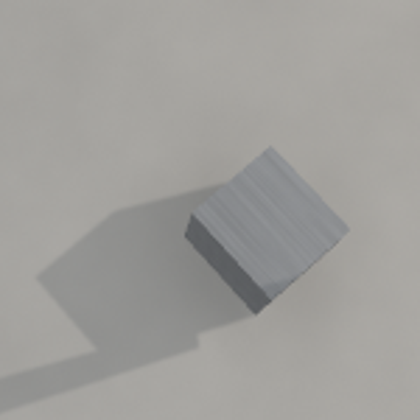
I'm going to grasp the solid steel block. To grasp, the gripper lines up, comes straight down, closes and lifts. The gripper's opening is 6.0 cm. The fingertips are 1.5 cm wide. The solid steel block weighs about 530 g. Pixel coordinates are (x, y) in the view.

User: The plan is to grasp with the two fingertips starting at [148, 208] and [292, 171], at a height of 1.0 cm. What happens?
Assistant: It slips out as the fingers close.
